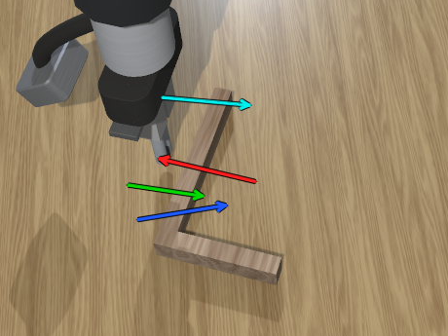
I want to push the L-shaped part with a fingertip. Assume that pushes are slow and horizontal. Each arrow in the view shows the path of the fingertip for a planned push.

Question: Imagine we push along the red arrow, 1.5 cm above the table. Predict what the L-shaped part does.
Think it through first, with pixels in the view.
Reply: The push goes from (255, 181) to (160, 158).
In the view, it goes mostly left.
The center of mass is at (206, 199).
The push's line passes above the center of mass.
Pushing left, above the center of mass, turns it counterclockwise.
Answer: It slides, and turns counterclockwise by about 20° (seen from above).
